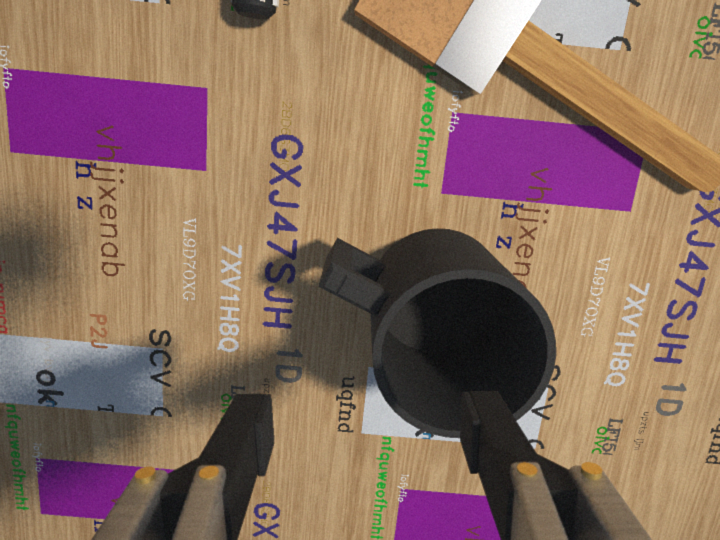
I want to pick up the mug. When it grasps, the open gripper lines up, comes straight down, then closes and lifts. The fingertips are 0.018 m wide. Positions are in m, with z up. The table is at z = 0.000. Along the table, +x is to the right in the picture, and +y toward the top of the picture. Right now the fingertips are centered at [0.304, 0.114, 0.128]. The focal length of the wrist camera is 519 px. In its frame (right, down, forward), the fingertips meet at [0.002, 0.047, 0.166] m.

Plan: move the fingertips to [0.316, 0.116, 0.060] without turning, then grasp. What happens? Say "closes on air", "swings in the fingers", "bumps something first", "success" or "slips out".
success
